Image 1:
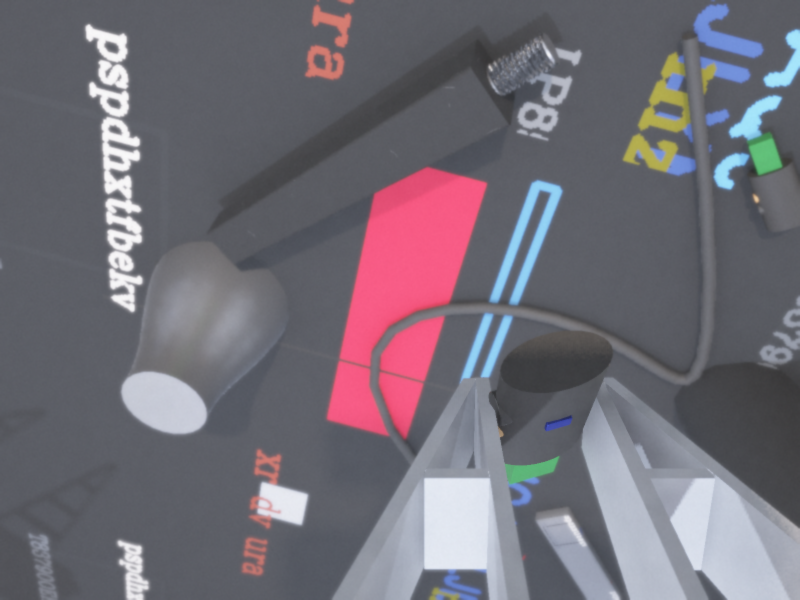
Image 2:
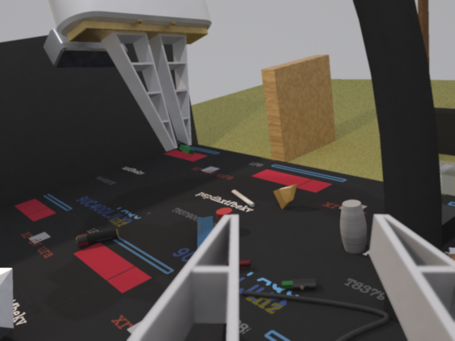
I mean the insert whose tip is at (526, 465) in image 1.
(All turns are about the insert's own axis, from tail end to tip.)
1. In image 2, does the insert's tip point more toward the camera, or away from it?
Toward
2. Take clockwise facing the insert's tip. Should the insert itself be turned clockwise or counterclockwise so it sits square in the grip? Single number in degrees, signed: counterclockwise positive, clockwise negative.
17
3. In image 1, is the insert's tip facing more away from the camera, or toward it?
Away
